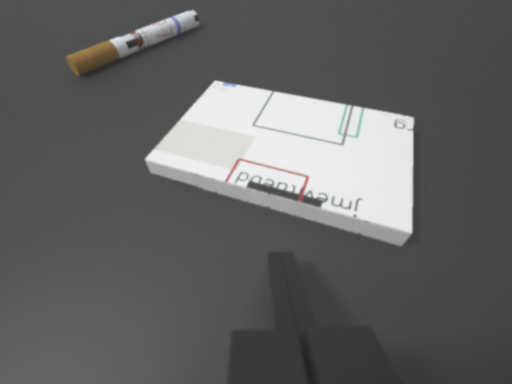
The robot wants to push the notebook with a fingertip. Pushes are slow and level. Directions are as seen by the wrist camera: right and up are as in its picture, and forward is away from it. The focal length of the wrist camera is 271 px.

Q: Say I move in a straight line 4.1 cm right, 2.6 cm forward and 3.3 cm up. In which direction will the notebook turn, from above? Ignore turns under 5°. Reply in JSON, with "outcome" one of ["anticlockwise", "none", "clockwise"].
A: {"outcome": "anticlockwise"}
